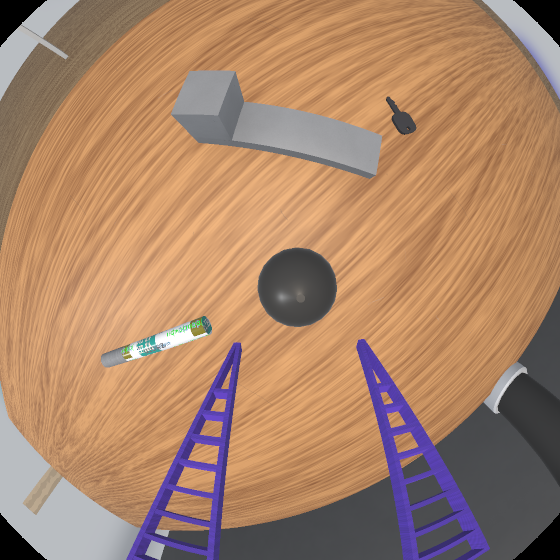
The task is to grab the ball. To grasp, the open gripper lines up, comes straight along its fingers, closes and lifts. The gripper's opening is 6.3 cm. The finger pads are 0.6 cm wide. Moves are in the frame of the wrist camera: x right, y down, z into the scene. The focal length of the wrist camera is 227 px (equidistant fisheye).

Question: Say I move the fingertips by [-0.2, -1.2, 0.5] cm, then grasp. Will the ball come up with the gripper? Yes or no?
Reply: No

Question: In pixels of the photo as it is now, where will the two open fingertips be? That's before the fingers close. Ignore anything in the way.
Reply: [238, 323] and [351, 321]

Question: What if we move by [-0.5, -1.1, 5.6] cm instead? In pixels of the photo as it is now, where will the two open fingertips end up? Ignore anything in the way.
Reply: [246, 311] and [327, 310]

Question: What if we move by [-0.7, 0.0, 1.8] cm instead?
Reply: [235, 337] and [337, 336]
